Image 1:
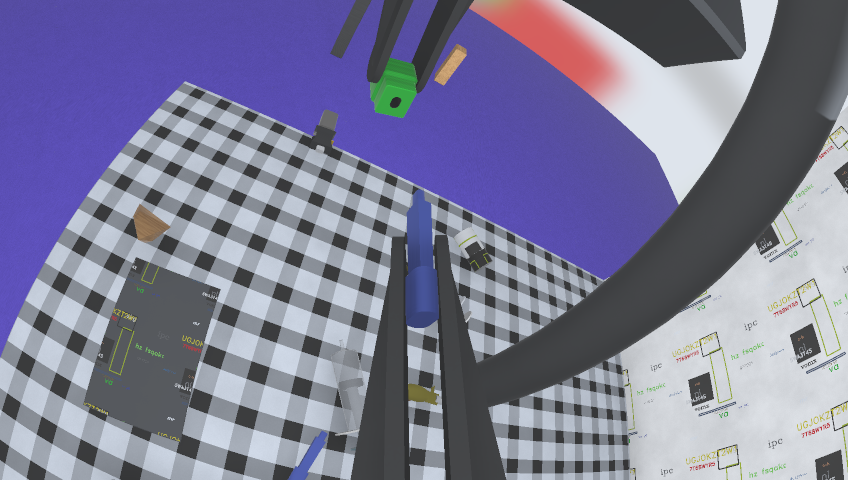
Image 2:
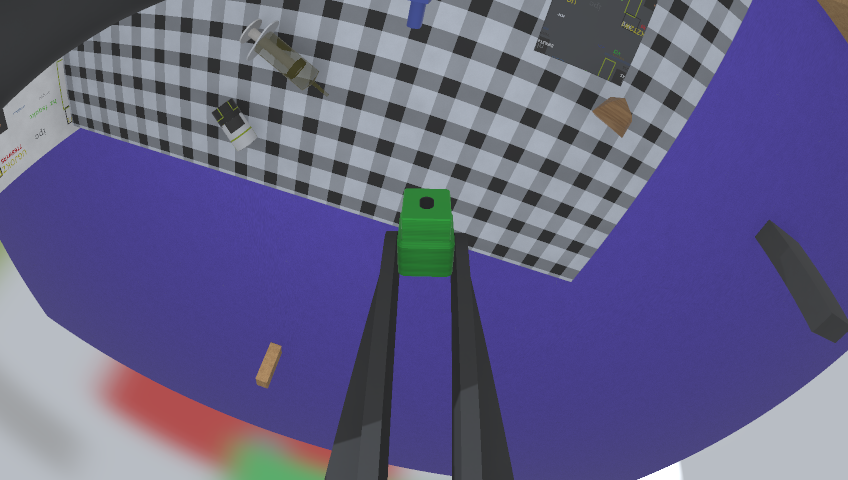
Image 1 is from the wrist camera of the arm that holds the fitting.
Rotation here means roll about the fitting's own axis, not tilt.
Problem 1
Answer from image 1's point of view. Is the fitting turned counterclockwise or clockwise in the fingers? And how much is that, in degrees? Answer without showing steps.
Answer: 31.4° clockwise
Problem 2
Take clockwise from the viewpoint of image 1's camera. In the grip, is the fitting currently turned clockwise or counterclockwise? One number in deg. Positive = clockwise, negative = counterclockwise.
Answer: 31.4
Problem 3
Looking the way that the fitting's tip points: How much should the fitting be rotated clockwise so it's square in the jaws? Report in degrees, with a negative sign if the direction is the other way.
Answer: -31.4
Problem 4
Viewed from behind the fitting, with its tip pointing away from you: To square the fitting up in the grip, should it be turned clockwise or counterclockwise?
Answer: counterclockwise
